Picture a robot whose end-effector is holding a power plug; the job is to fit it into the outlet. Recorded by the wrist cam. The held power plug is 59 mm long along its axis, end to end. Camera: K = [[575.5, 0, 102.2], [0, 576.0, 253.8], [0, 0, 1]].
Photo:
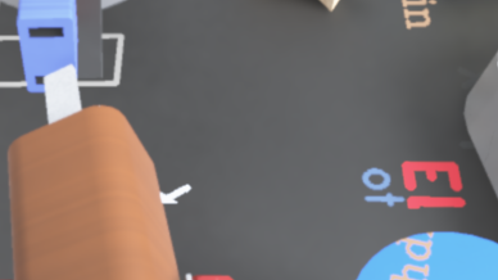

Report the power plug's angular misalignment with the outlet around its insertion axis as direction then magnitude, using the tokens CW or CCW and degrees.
CCW 24
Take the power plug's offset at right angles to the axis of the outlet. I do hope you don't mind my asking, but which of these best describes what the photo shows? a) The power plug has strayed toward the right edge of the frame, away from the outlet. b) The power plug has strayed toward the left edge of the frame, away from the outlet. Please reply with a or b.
a
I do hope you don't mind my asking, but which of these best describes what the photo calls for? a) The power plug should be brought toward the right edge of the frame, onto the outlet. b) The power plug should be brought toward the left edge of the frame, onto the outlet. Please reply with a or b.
b
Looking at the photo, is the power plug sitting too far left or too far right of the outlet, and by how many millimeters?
Too far right, 6 mm
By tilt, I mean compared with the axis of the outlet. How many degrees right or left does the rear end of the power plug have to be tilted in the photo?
6° left.
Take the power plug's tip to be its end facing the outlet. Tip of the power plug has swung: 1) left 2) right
1
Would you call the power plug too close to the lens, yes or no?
Yes
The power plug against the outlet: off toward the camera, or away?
toward the camera
